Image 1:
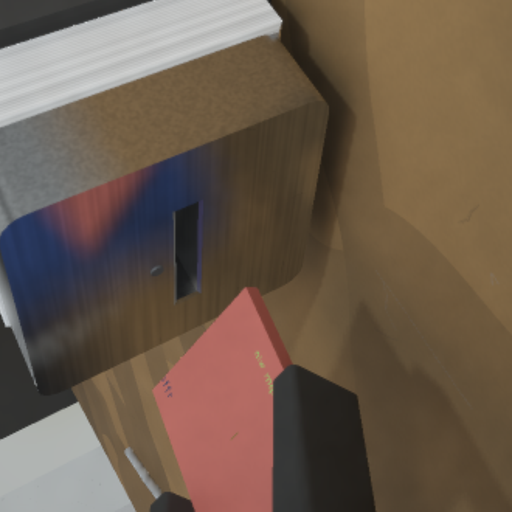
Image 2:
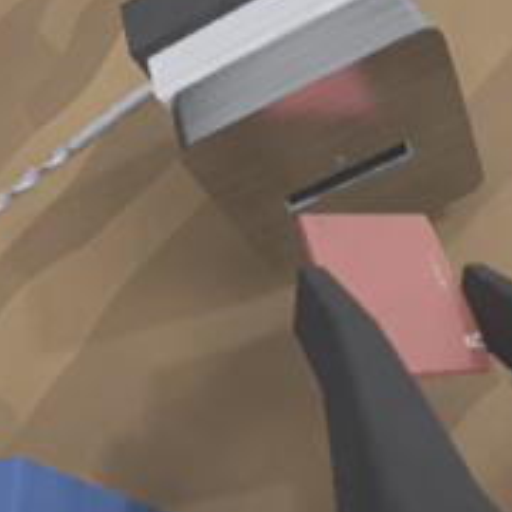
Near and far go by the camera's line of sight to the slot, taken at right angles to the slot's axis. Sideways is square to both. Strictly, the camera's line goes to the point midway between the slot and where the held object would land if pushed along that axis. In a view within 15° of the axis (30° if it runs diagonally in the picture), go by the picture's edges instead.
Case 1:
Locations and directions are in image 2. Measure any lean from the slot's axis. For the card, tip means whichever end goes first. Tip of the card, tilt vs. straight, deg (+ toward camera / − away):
-7°
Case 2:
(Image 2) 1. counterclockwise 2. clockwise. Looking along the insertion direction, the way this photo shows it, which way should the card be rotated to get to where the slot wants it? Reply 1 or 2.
1
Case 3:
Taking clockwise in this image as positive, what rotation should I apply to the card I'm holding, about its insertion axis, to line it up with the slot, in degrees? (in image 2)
-35°
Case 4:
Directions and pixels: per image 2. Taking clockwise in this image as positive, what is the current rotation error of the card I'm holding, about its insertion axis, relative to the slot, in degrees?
+35°
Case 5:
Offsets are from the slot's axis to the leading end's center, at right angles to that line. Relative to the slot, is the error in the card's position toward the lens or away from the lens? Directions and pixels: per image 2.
Toward the lens
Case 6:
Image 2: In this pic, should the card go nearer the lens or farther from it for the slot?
Farther
